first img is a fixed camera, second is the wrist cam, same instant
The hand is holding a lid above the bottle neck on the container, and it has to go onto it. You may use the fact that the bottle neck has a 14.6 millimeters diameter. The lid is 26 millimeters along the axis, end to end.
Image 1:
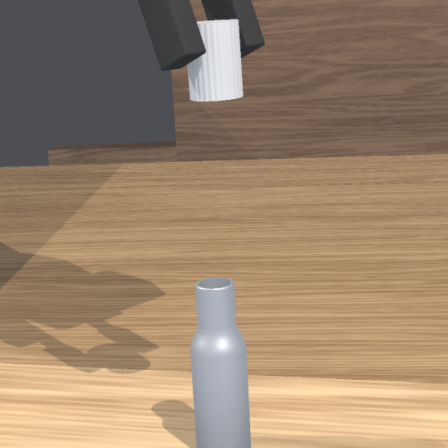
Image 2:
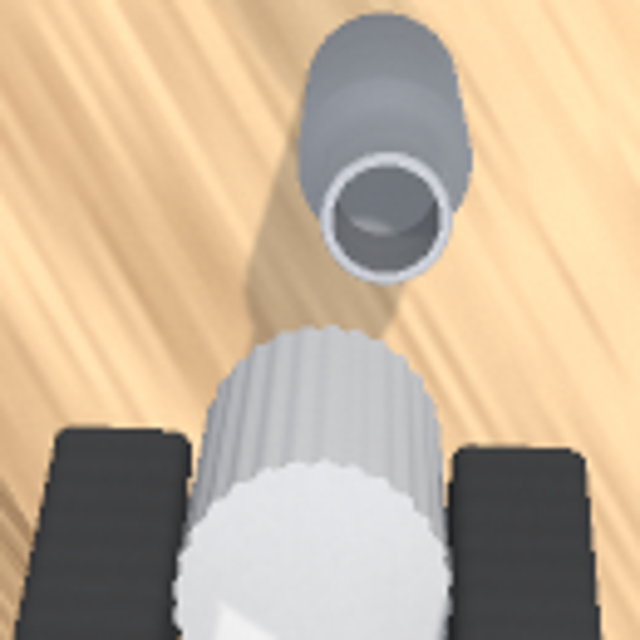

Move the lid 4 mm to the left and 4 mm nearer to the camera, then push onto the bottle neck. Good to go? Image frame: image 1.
Yes. It's already straight, so go ahead.
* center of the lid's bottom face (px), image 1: (216, 97)
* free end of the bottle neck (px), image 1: (214, 282)
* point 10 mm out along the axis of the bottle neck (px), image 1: (213, 257)
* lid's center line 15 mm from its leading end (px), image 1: (213, 54)
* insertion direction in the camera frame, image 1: [0.05, 0.94, 0.34]
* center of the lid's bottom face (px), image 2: (322, 442)
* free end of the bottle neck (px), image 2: (386, 219)
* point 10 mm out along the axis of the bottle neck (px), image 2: (387, 245)
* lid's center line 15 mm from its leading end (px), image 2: (317, 526)
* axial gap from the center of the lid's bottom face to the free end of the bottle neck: 67 mm
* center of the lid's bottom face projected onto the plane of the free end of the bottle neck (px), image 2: (335, 214)
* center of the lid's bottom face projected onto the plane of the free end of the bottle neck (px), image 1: (226, 279)

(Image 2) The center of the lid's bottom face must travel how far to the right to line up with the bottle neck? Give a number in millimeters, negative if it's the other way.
+6
